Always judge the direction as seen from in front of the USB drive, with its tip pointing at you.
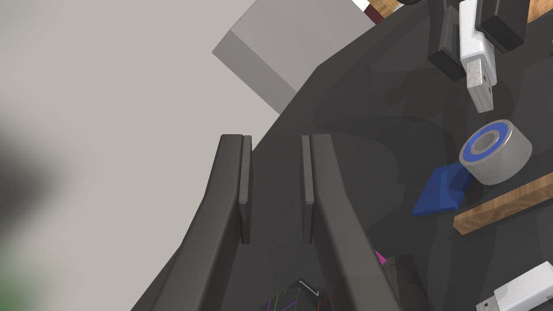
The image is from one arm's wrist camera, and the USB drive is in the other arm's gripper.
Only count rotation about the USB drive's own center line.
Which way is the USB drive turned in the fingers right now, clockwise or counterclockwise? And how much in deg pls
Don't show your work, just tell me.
clockwise, 21.6 degrees
